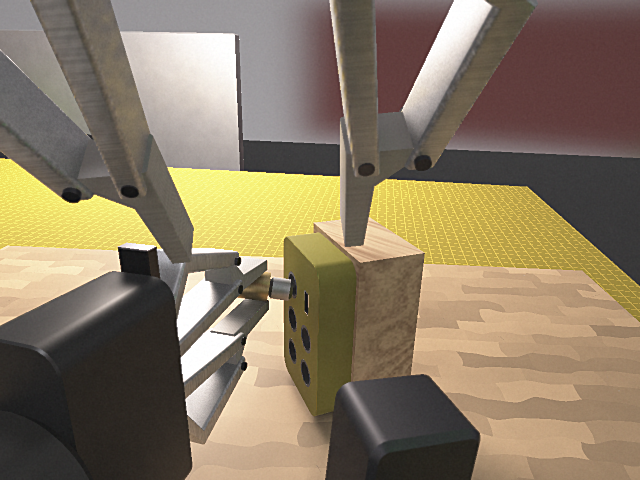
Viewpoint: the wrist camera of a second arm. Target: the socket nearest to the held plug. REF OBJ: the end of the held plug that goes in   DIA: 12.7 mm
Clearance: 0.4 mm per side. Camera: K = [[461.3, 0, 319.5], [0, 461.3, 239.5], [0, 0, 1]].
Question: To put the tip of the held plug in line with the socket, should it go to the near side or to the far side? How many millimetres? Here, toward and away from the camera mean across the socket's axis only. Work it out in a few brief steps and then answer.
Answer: Leading end at [292, 290], socket at [292, 284]
Gap along the axis ≈ 1.7 mm
Pushed straight in, it lands at [294, 290]
Its miss has a component of 1.6 px to the near side
Scale that way ≈ 0.49 px/mm
Offset = 1.6 / 0.49 = 3.3 mm
=> far side, 3.3 mm
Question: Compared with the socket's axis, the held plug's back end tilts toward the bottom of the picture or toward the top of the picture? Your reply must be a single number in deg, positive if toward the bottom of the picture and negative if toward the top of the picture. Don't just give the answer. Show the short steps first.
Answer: Leading end at [292, 290]
20 mm back along its center line: [258, 285]
If it were straight, that would be at [259, 296]
The difference has a component of 10.3 px toward the top of the picture
At about 1.72 px/mm, that's 10.3 / 1.72 = 6.0 mm
Its back end leans asin(6.0 / 20) = 17° that way, so its leading end points toward the bottom of the picture
=> -17
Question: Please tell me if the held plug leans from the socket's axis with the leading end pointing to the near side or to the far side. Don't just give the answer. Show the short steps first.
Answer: If it were straight, the held plug would be seen about 73° from end-on
It's seen about 85° from end-on
Its back end leans 85 - 73 = 12° to the far side, so its leading end points to the near side
=> near side
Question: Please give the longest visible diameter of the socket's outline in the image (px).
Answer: 22 px
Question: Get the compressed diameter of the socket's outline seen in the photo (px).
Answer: 6 px
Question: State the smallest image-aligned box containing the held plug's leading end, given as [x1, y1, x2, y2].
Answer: [290, 283, 293, 298]
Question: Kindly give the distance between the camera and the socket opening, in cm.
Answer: 28.0 cm
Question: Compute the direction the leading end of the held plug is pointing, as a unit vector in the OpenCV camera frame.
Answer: [0.98, 0.16, 0.13]
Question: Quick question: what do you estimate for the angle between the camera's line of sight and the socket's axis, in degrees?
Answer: 73°
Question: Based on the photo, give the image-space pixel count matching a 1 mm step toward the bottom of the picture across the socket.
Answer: 1.7
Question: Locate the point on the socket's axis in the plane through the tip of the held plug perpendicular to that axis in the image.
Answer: [289, 285]
